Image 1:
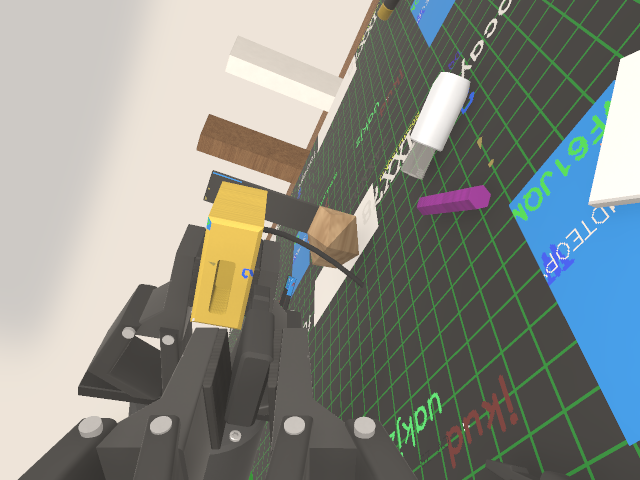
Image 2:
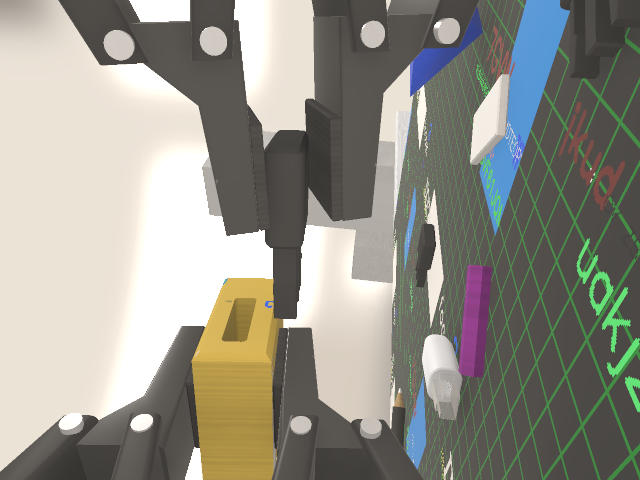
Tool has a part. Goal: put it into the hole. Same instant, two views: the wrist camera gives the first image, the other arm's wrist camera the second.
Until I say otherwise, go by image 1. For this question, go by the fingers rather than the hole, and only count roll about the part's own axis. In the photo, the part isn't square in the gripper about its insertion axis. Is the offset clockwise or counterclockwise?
Clockwise
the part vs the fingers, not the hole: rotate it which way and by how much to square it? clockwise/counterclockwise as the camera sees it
counterclockwise, 16°
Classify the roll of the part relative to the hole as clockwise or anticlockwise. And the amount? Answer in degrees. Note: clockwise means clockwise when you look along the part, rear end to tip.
2° clockwise
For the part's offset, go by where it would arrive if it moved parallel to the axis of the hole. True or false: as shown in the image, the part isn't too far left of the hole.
True
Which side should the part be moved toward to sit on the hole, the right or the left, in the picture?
left
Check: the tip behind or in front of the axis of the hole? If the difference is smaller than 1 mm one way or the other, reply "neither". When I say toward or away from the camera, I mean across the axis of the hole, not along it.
Behind
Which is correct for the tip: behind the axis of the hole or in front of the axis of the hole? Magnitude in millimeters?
2.3 mm behind
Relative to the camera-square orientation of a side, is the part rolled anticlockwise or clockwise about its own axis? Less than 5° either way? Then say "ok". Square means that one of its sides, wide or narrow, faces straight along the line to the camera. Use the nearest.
Clockwise
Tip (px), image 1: [256, 309]
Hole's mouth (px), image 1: [221, 288]
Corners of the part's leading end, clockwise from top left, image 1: [254, 284], [270, 287], [257, 333], [242, 330]
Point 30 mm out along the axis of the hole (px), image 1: [209, 338]
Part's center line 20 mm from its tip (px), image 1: [252, 344]
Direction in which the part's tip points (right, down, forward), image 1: [-0.07, -0.40, 0.91]
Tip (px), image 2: [288, 299]
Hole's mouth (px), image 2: [240, 318]
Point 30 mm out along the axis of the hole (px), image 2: [235, 212]
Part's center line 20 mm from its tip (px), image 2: [288, 227]
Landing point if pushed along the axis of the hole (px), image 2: [288, 322]
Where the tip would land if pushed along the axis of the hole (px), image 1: [257, 298]
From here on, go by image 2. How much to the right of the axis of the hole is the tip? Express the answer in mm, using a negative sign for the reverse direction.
12.8
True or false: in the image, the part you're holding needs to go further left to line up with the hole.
True
